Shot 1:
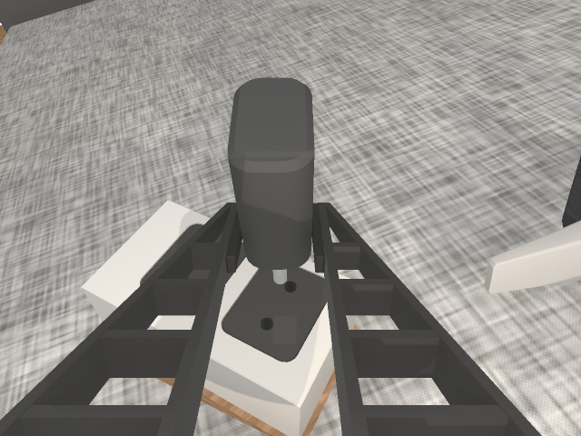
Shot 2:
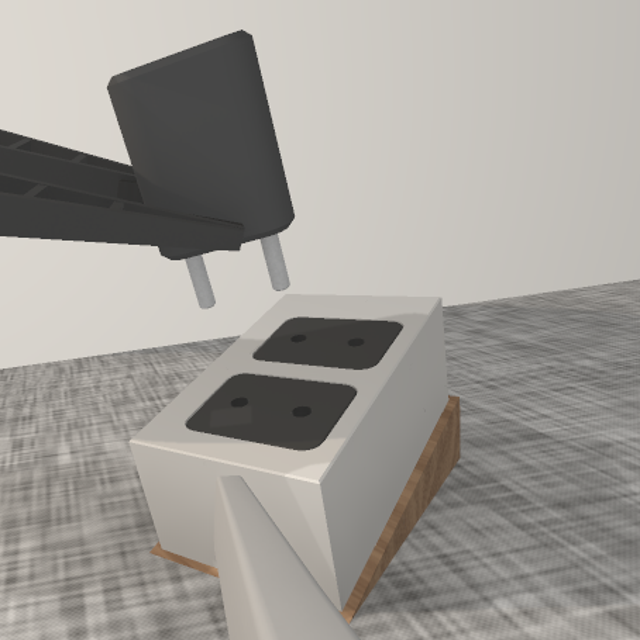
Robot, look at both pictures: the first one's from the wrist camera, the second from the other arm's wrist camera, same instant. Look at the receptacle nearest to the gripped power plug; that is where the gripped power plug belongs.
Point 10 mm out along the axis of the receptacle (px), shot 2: (263, 375)
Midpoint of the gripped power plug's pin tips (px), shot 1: (280, 254)
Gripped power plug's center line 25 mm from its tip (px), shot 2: (218, 203)
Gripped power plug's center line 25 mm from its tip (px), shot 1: (277, 208)
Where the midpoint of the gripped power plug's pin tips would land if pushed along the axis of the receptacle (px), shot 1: (282, 306)
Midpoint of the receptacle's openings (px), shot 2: (269, 406)

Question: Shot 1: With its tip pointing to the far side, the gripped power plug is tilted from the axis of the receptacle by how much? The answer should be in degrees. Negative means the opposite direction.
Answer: 4

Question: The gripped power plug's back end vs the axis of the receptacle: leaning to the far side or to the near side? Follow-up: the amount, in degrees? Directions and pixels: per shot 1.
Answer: 4 degrees to the near side

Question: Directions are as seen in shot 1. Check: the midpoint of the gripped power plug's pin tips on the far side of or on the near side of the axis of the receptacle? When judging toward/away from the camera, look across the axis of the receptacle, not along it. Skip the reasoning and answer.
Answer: Near side

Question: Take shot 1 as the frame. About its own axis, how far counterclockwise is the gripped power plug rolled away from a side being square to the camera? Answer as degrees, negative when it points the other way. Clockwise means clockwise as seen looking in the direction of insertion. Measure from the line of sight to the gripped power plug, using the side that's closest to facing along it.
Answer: -4

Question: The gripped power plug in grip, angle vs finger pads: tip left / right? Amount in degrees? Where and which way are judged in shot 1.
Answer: 1 degree right
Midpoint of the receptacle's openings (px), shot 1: (278, 304)
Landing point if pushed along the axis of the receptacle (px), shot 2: (267, 409)

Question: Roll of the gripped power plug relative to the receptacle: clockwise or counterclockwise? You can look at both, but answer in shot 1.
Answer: Counterclockwise

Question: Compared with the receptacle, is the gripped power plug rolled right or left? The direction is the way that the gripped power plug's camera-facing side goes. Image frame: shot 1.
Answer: Right

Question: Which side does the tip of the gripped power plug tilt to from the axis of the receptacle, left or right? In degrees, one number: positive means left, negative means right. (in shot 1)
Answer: -1

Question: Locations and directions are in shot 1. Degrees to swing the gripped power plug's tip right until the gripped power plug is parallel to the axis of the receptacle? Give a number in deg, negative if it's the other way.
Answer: -1
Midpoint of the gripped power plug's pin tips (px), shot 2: (244, 297)

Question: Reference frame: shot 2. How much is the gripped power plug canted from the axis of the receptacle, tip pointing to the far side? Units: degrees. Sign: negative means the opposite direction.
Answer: -1

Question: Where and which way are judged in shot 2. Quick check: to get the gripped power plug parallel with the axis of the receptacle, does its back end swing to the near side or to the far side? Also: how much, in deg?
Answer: 1 degree to the near side

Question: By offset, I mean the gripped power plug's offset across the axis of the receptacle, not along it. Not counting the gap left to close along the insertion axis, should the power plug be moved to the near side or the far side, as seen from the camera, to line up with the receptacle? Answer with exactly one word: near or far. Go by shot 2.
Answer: far

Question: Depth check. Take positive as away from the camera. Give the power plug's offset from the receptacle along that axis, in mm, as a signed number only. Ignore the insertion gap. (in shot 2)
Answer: -1.2
